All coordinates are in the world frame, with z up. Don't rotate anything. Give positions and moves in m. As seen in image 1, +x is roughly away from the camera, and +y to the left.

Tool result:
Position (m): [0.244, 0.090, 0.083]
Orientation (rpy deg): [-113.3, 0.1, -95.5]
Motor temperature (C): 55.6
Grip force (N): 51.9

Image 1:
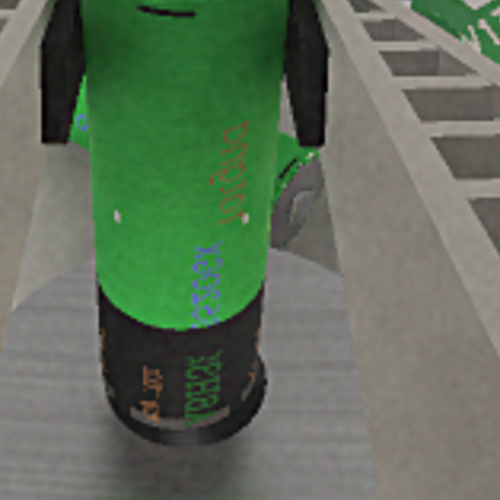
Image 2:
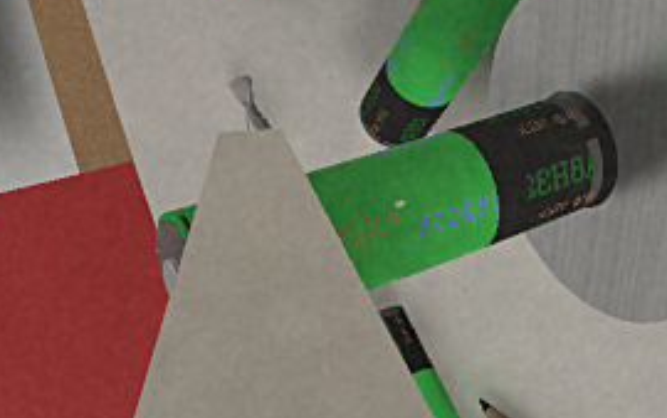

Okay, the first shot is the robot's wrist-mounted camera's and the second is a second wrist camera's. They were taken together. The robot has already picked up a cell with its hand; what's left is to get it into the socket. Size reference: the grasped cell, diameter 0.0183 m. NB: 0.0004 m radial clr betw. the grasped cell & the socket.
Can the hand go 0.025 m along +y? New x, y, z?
[0.244, 0.115, 0.083]
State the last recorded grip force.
51.9 N
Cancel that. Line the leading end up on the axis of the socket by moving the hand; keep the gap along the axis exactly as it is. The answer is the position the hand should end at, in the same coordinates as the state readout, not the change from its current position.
[0.243, 0.089, 0.083]
